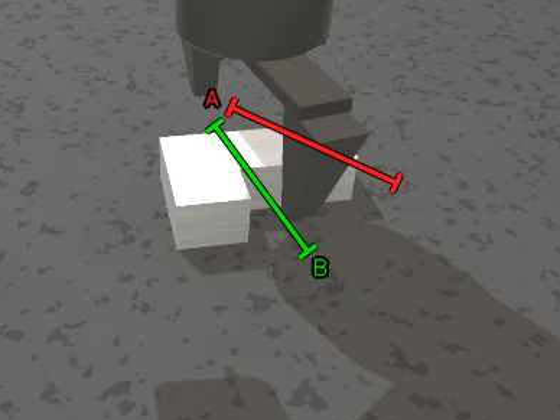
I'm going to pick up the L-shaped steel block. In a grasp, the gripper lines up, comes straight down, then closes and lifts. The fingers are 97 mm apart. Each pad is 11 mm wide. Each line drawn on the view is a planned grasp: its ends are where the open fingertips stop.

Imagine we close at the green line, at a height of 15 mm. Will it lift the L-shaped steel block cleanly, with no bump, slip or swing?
Yes
